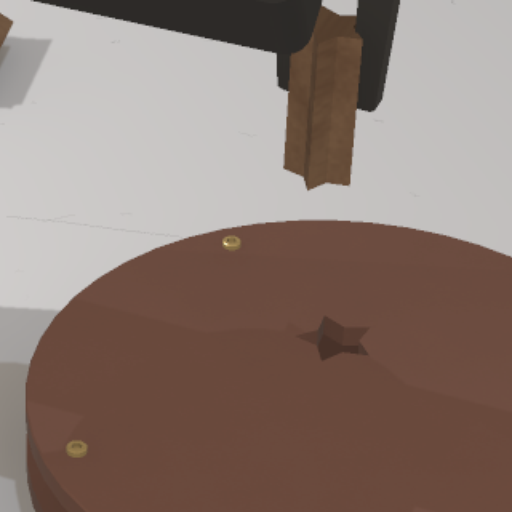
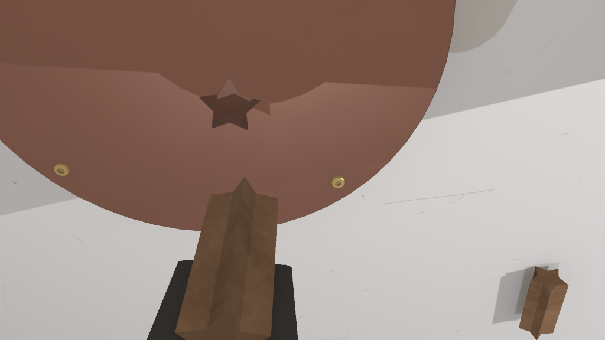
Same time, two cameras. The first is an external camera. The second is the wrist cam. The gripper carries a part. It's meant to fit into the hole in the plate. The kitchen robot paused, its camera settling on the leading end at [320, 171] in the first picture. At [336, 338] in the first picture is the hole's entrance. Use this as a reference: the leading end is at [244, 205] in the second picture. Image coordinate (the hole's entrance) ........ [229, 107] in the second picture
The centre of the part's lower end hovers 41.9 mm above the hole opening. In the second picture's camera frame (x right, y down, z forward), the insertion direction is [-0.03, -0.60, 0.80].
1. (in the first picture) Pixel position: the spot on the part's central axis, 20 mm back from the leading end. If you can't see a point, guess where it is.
[326, 95]

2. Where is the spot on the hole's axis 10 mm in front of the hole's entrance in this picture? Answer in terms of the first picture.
[338, 303]

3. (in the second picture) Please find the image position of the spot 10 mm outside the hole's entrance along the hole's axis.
[226, 124]

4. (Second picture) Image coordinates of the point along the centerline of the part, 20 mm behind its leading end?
[234, 267]

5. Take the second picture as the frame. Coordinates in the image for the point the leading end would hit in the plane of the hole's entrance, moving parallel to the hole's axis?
[253, 115]

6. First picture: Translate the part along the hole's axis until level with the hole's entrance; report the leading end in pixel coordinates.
[309, 326]

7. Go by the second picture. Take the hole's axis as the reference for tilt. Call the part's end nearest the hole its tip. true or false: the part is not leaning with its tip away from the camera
false

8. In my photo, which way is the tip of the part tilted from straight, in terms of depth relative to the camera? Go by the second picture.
Away from the camera

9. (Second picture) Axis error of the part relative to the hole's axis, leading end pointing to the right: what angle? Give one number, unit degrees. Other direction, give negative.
2

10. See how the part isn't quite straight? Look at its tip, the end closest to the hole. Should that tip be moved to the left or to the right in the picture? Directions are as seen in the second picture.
Left

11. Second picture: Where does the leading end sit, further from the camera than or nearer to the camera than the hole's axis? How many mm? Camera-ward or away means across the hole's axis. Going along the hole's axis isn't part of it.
further, 1.3 mm

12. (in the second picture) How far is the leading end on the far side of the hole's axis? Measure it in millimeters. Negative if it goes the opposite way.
1.3

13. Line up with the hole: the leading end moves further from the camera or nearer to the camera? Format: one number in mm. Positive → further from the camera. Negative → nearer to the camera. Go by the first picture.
-4.3

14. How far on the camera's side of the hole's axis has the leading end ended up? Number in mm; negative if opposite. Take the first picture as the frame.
-4.3
